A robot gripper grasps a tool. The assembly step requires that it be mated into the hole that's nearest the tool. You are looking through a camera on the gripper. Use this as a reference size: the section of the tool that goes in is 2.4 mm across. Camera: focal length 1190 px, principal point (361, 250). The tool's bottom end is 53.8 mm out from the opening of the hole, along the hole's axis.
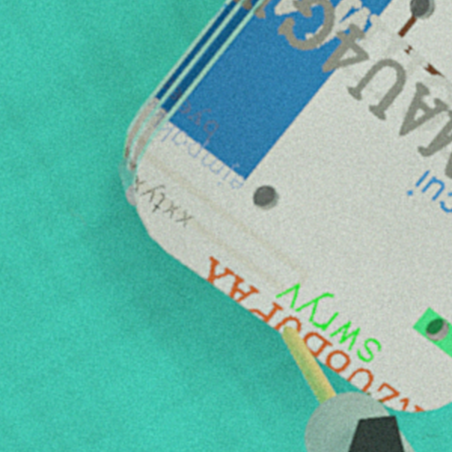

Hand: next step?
Shift the tool 7.5 mm right and 5.4 mm toward the top of the picture. Then guide it straight in.
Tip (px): (285, 326)
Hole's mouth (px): (265, 198)
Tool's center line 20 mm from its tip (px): (315, 376)
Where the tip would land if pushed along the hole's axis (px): (229, 227)
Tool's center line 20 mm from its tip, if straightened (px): (314, 377)
